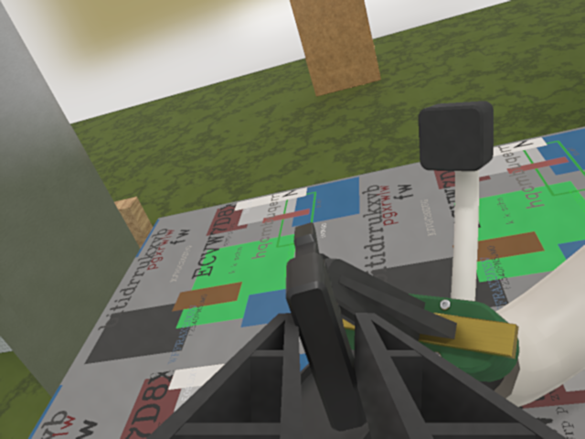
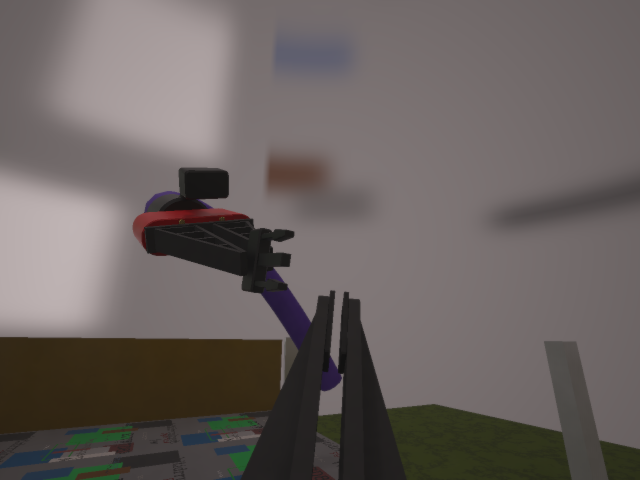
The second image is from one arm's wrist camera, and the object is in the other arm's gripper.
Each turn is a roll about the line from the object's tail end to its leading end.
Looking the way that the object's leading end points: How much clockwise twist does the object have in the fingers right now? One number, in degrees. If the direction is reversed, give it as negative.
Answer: -17
